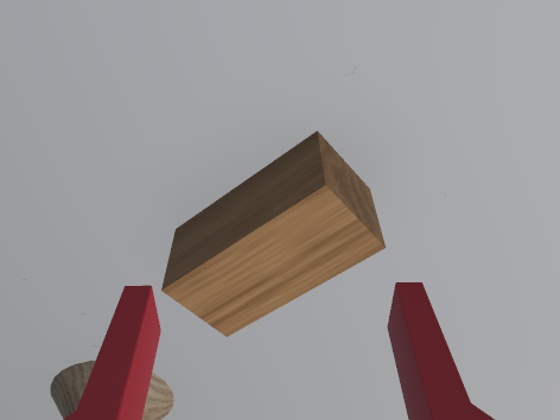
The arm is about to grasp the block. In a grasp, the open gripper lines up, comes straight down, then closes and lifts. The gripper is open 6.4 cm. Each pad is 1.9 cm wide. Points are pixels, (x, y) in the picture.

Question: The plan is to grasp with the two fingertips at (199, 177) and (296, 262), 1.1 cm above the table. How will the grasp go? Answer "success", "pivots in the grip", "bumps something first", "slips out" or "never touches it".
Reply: success
